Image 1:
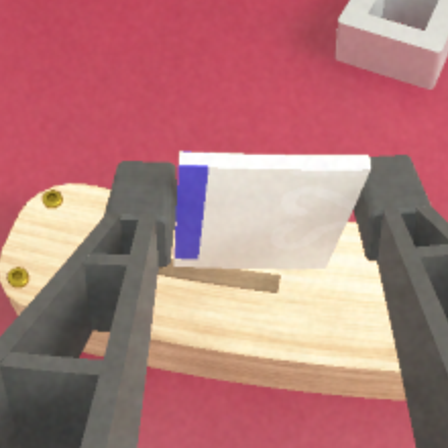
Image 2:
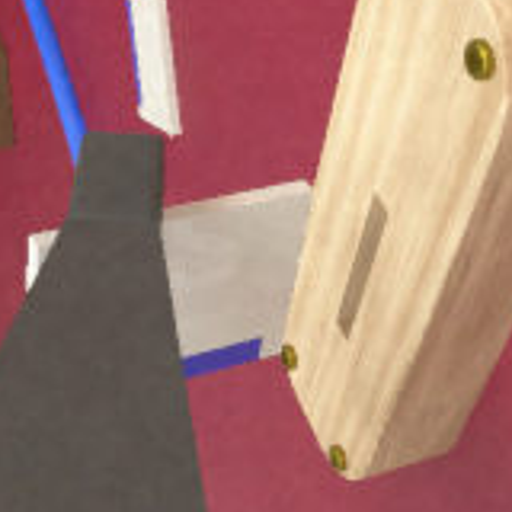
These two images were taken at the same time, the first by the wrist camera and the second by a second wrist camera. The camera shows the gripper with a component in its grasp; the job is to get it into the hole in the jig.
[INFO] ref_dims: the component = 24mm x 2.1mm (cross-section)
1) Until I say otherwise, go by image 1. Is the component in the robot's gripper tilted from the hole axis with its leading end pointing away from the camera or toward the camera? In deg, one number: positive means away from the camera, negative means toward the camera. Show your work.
If it were straight, the component would be seen about 30° from end-on
It's seen about 25° from end-on
Its rear end leans 30 - 25 = 5° toward the camera, so its leading end points away from the camera
Answer: 5
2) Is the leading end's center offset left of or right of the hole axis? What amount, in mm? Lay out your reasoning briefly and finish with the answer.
Leading end at [250, 263], hole at [206, 273]
Gap along the axis ≈ 12.1 mm
Pushed straight in, it lands at [249, 297]
Its miss has a component of 42.8 px right
Scale that way ≈ 5.83 px/mm
Offset = 42.8 / 5.83 = 7.3 mm
Answer: 7.3 mm right
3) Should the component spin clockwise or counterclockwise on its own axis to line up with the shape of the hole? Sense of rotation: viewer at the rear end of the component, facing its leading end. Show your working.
Across its leading end, its midline runs from [173, 260] to [325, 263]
Matched to the hole, that would run from [175, 248] to [324, 276]
So it's rolled about 11° counterclockwise
Answer: clockwise
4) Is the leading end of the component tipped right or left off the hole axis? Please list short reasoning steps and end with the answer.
Leading end at [250, 263]
30 mm back along its center line: [274, 169]
If it were straight, that would be at [251, 149]
The difference has a component of 21.0 px right
At about 7.85 px/mm, that's 21.0 / 7.85 = 2.7 mm
Its rear end leans asin(2.7 / 30) = 5° that way, so its leading end points left
Answer: left
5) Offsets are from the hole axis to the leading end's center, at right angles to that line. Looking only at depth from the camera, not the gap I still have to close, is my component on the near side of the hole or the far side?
It's on the near side.
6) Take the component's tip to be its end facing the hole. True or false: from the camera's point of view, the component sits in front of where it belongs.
True
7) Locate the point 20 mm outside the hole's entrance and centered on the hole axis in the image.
[201, 212]
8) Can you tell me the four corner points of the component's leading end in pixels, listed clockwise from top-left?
[174, 255], [324, 258], [325, 269], [173, 266]
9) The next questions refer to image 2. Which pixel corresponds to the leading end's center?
[293, 270]
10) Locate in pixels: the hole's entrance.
[360, 270]
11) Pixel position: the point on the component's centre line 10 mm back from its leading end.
[216, 289]
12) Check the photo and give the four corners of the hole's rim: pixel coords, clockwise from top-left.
[374, 189], [388, 213], [347, 342], [335, 320]
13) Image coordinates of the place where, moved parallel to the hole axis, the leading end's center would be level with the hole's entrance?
[385, 248]
